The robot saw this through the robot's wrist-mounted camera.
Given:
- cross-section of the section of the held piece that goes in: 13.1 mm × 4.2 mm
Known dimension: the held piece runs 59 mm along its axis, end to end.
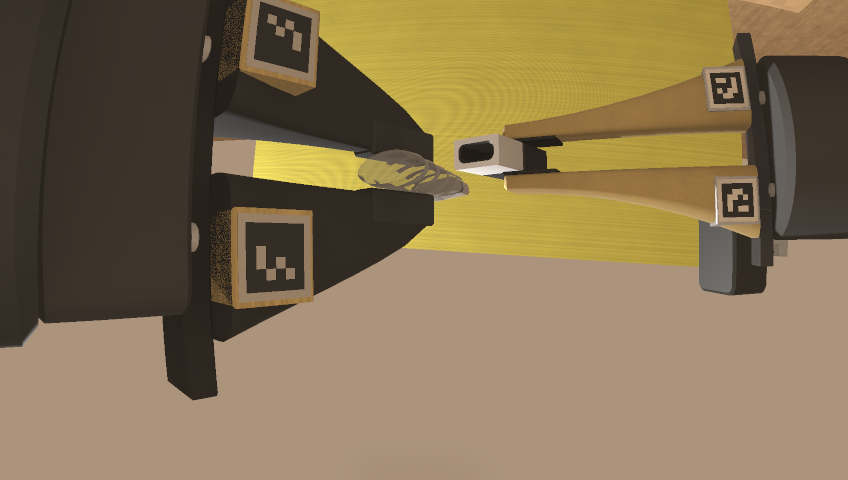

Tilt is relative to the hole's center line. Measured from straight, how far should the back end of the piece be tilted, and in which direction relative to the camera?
21°, away from the camera

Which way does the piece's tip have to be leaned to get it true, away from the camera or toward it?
Toward

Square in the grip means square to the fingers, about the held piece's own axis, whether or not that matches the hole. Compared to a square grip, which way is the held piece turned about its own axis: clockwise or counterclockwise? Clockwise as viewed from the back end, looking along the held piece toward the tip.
Counterclockwise

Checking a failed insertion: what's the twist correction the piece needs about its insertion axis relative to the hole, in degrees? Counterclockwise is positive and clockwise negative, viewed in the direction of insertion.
-10°

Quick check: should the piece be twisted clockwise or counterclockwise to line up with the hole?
clockwise

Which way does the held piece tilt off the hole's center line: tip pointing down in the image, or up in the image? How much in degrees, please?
6° down

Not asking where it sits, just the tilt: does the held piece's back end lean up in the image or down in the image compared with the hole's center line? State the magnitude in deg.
6° up

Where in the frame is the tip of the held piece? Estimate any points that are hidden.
(453, 193)

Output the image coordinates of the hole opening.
(475, 152)

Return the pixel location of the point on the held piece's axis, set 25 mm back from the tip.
(431, 184)

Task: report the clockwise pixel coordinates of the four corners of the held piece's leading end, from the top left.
(438, 191), (466, 185), (467, 194), (440, 200)

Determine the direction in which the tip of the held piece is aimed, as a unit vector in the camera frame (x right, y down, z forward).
[0.33, 0.01, 0.94]

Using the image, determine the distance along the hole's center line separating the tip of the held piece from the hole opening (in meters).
0.0124

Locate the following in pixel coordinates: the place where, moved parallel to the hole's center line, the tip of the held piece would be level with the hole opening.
(473, 195)
